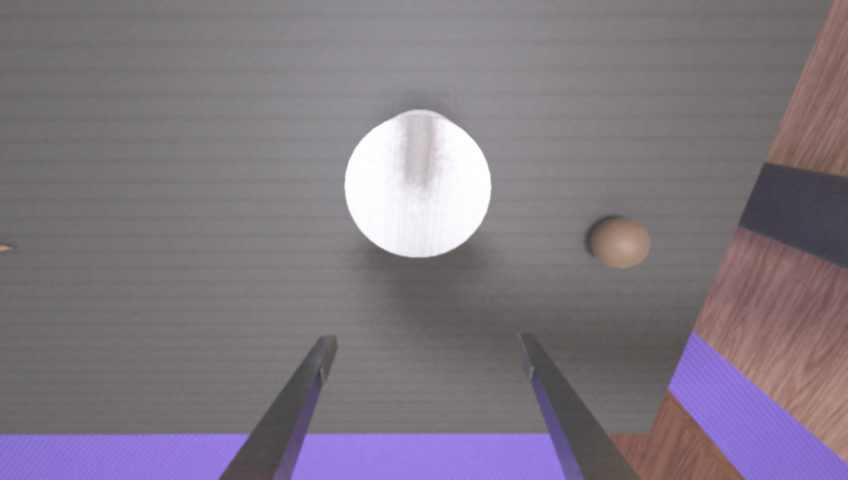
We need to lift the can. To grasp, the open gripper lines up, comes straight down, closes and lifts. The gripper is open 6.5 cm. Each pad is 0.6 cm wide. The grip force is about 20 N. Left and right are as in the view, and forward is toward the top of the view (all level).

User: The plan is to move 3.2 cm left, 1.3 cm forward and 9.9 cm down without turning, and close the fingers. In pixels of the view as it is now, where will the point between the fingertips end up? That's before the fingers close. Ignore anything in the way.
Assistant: [374, 216]

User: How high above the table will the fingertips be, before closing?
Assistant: 7.8 cm

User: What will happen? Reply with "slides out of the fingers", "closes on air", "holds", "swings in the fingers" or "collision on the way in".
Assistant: collision on the way in

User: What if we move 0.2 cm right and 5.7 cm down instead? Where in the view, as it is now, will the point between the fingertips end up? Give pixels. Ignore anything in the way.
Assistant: [430, 265]

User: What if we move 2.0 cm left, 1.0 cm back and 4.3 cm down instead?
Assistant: [386, 296]
